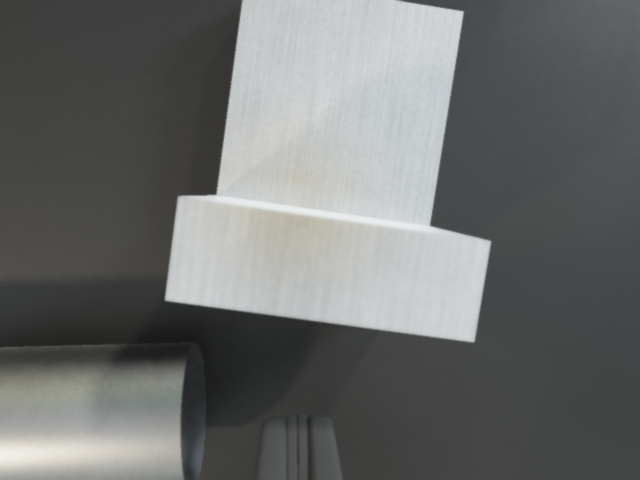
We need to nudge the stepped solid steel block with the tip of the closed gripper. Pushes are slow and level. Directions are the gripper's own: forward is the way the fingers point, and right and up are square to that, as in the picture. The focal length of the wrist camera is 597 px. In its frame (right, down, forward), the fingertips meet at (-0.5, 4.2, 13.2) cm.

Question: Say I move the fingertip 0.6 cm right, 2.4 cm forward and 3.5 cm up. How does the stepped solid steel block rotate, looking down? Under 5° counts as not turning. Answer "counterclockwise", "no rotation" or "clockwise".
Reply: no rotation

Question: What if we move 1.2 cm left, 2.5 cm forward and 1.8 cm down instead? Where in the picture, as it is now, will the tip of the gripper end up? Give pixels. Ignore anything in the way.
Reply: (251, 387)

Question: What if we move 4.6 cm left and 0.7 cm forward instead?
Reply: (93, 404)

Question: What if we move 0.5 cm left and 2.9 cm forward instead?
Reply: (276, 329)

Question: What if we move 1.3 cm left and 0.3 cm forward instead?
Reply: (238, 415)

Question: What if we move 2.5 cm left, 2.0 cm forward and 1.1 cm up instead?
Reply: (187, 328)

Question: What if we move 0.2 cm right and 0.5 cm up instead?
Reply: (307, 413)

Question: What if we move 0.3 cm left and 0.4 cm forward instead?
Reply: (281, 411)
